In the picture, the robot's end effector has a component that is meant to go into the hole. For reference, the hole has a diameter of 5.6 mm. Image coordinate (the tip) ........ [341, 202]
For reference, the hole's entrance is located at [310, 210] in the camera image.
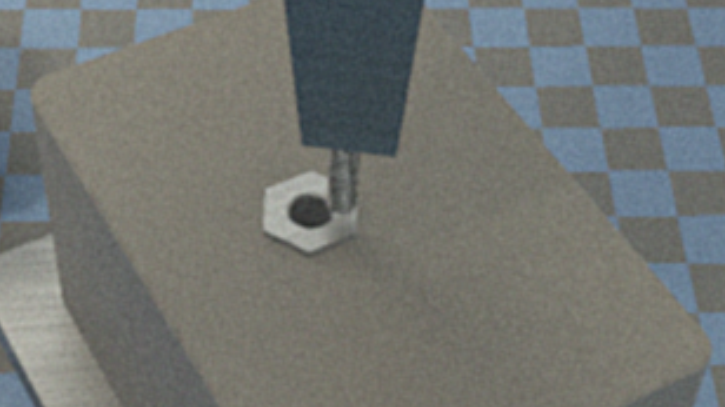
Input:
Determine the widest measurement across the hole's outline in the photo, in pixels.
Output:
44 px
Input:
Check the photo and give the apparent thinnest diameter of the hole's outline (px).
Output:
33 px
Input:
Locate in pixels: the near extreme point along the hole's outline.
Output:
[309, 227]
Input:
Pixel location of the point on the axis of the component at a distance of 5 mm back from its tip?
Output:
[343, 175]
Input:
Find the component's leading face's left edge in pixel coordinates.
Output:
[325, 202]
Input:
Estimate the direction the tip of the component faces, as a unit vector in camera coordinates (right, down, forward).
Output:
[-0.03, 0.63, 0.78]
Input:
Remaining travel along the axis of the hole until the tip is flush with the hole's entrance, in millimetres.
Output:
2.5 mm
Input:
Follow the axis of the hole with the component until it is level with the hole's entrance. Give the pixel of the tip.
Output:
[341, 216]
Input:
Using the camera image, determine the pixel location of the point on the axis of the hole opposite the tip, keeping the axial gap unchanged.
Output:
[311, 197]
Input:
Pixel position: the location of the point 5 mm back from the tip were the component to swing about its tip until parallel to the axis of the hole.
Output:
[343, 175]
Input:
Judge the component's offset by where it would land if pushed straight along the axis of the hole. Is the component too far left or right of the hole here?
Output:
right
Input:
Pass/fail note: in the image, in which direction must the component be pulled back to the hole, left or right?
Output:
Left
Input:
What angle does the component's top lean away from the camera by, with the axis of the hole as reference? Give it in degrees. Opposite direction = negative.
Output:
0
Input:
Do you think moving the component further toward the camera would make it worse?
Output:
Yes
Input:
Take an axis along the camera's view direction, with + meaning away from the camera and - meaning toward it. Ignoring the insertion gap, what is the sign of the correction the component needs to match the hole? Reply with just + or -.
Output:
+
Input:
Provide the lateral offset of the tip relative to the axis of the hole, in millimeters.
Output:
3.9 mm
